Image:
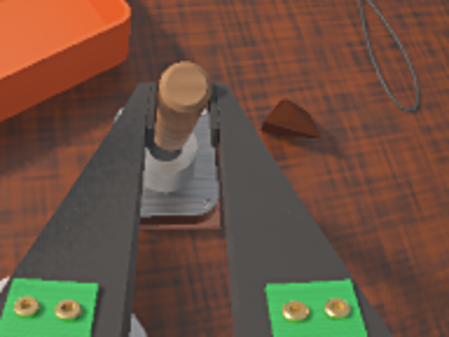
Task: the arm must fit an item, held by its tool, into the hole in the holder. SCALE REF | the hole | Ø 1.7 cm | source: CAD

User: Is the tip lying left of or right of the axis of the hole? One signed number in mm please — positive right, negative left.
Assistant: 2.3
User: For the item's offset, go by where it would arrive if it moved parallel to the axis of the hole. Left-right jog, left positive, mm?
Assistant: 2.3 mm
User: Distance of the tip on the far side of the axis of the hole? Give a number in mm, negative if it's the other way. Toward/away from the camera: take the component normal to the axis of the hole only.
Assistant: -1.6
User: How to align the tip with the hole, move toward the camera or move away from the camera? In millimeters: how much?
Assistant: Away, 1.6 mm
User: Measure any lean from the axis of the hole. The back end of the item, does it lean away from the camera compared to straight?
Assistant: No
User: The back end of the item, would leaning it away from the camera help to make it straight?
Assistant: Yes
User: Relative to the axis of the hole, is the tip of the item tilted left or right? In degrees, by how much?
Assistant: Left, 3.2 degrees
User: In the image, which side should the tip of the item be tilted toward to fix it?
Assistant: Right
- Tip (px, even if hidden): [170, 132]
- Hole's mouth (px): [165, 145]
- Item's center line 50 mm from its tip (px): [179, 106]
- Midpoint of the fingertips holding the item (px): [183, 90]
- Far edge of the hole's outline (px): [165, 129]
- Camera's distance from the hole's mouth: 27.3 cm
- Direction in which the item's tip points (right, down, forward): [-0.10, 0.36, 0.93]
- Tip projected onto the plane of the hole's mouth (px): [170, 148]
